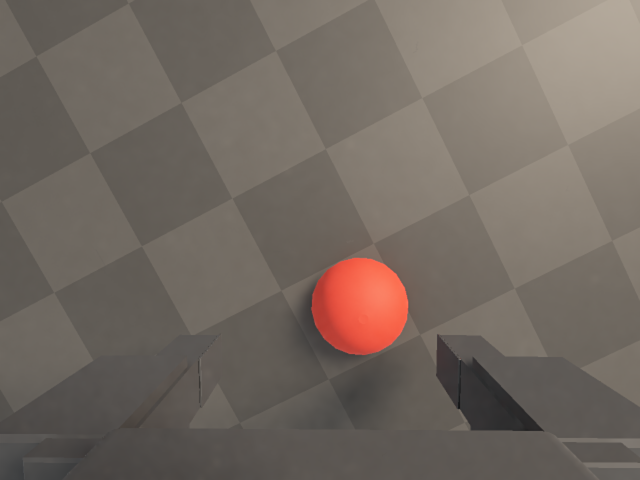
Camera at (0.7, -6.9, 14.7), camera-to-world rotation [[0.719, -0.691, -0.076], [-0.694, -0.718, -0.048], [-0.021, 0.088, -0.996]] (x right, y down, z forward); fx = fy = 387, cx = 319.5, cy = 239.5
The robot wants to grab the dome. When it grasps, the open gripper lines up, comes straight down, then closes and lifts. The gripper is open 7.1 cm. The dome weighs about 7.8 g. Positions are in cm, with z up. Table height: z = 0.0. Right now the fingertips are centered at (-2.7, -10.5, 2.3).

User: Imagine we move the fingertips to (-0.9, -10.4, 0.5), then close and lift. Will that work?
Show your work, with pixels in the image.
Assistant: Open fingertips: (265, 303) and (456, 303)
Their height above the table: 0.5 cm
Way in: clear.
The fingers overlap it by 1.4 cm from their tips.
Width at the pads: 3.5 cm
Once gripped, the pads press on it about 15° from head-on.
Weight: about 7.8 g
Center of mass: (360, 310), 0.2 cm horizontally from the middle of where it's gripped
The pads can hold that.
Answer: Yes.

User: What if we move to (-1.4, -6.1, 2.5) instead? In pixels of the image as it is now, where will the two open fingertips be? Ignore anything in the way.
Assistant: (152, 233) and (374, 233)

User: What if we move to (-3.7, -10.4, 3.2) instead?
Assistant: (188, 385) and (417, 386)
